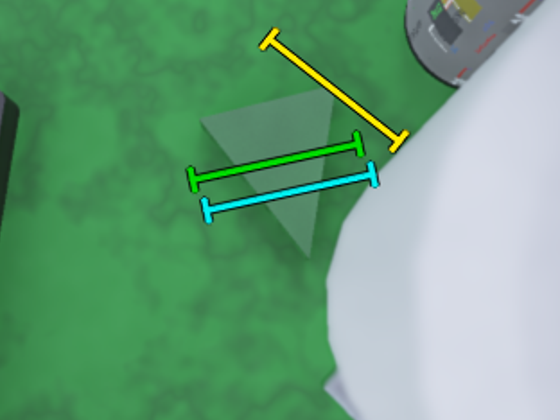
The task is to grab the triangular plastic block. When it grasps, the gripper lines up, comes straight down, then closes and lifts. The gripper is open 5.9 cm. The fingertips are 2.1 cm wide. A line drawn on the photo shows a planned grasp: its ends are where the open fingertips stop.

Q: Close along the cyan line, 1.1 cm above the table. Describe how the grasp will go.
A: It's held firmly, and lifts cleanly.
